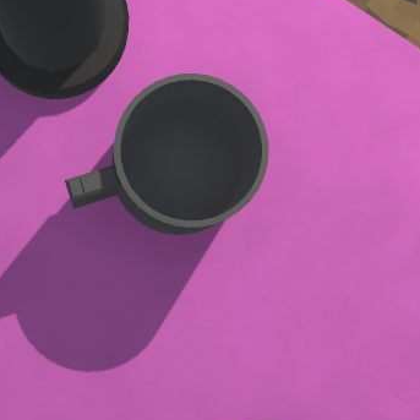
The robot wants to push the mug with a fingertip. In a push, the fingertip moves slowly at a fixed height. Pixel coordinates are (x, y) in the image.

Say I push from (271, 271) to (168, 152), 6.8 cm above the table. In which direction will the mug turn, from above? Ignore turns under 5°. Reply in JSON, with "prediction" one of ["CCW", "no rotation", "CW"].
{"prediction": "no rotation"}
